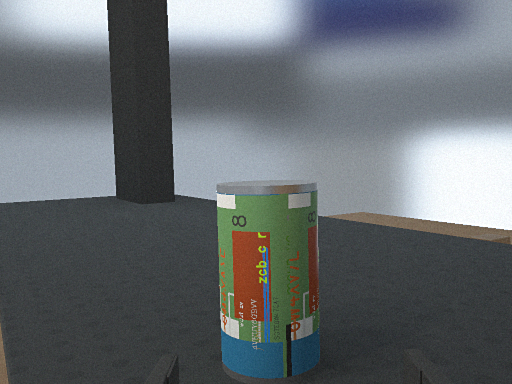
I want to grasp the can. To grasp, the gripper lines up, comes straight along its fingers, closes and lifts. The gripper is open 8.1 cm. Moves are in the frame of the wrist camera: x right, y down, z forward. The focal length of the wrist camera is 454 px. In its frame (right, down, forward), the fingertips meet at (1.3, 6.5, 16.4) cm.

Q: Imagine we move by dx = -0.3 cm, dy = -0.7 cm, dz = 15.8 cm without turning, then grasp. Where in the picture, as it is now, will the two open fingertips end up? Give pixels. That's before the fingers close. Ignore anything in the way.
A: (213, 274) and (327, 272)

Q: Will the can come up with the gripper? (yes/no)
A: yes

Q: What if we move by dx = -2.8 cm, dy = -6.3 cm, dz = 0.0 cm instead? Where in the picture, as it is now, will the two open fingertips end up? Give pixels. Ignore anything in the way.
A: (101, 200) and (325, 195)

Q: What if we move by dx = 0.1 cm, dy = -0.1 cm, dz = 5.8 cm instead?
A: (201, 325) and (367, 321)
